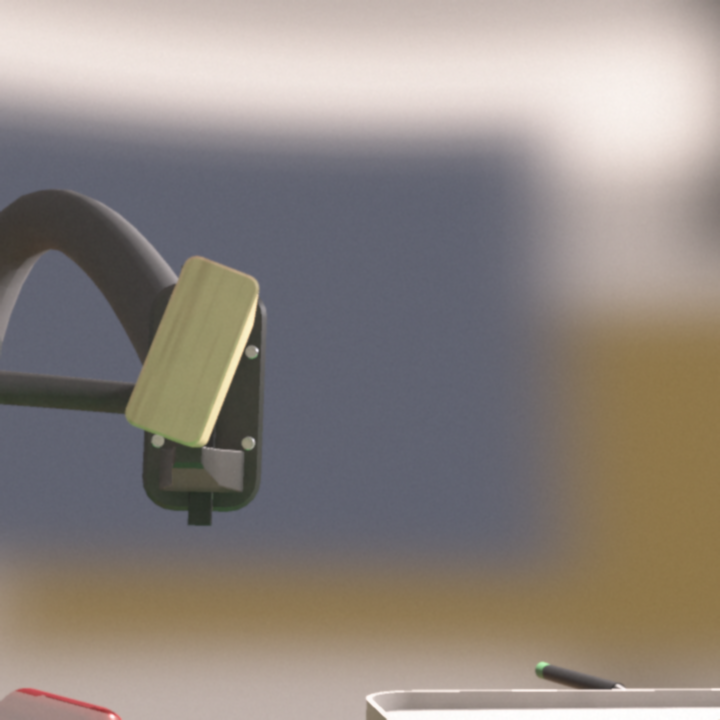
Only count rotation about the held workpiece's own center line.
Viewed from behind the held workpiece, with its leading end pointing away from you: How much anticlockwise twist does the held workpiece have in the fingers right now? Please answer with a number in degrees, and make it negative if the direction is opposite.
19

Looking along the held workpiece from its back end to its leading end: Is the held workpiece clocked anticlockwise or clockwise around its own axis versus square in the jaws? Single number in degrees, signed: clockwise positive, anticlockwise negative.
-19

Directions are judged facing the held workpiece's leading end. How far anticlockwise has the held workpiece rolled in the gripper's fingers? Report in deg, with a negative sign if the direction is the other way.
-19
